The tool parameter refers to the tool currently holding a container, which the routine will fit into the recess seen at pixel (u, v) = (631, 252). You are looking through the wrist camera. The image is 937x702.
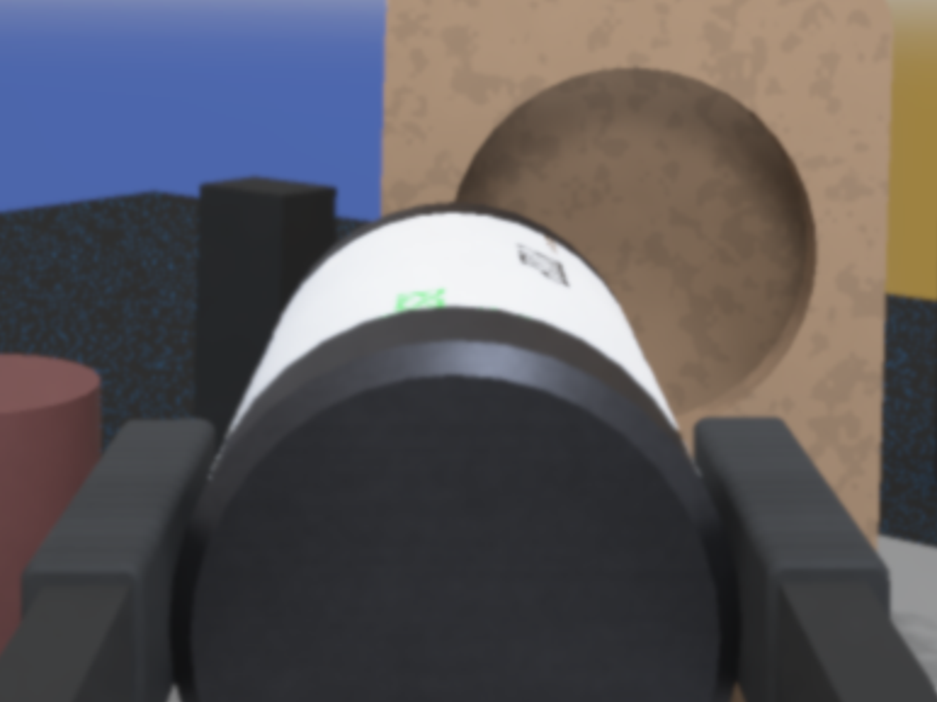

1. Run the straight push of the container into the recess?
Not yet. Shift the container 23 mm right and 13 mm up in the image. Then guide it straight in.
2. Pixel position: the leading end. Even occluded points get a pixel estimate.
[453, 382]
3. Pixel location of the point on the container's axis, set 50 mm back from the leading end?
[454, 520]
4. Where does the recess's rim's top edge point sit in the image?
[632, 67]
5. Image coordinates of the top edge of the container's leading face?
[453, 216]
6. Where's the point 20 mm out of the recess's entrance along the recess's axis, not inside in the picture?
[649, 282]
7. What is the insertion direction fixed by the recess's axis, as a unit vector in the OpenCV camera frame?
[0.00, -0.02, 1.00]
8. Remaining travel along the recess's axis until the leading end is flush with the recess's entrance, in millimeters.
Hard to tell from nearly end-on: about 7 to 30 mm. A look from the side would help.
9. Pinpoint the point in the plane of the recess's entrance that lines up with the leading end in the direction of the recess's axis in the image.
[453, 352]
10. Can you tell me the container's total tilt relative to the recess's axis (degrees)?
0 deg
